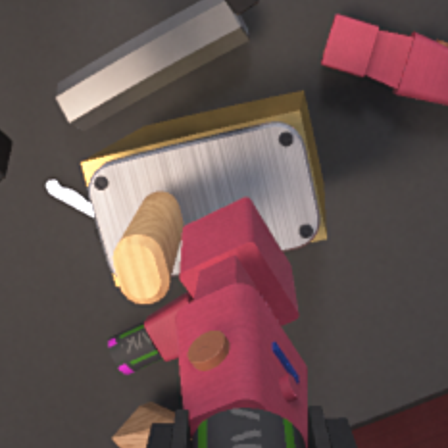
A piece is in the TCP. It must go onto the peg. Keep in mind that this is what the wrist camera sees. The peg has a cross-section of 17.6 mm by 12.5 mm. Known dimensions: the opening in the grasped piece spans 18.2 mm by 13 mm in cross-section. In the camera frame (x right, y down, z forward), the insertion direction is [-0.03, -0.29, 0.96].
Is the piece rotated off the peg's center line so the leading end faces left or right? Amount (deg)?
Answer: Left, 5 degrees
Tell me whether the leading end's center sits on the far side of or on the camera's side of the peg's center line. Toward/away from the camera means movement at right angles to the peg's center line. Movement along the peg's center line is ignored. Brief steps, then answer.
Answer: Leading end at (237, 248), peg at (140, 272)
Gap along the axis ≈ 5.9 mm
Pushed straight on, it lands at (237, 241)
Its miss has a component of 50.4 px towards the camera
Scale that way ≈ 4.07 px/mm
Offset = 50.4 / 4.07 = 12.4 mm
Answer: Camera's side
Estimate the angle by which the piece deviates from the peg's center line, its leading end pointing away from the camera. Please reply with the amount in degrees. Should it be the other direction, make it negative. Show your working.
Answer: If it were straight, the piece would be seen about 16° from end-on
It's seen about 33° from end-on
Its rear end leans 33 - 16 = 17° away from the camera, so its leading end points towards the camera
Answer: -17
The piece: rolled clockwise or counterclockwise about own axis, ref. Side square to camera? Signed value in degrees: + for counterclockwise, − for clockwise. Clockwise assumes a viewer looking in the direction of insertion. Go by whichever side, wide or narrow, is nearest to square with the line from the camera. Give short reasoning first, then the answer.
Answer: Across its leading end, its midline runs from (205, 263) to (271, 232)
Square to the camera, that would run from (200, 250) to (275, 246)
So it's rolled about 26° counterclockwise
Answer: 26
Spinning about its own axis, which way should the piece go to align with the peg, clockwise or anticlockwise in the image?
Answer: It should go clockwise.
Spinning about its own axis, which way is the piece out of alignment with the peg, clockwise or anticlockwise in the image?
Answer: It's out anticlockwise.
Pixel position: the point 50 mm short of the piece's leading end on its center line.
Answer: (246, 409)
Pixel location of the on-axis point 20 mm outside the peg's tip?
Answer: (128, 300)
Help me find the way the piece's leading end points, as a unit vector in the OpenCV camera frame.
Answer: [-0.05, -0.57, 0.82]
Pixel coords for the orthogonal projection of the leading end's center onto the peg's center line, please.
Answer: (137, 280)
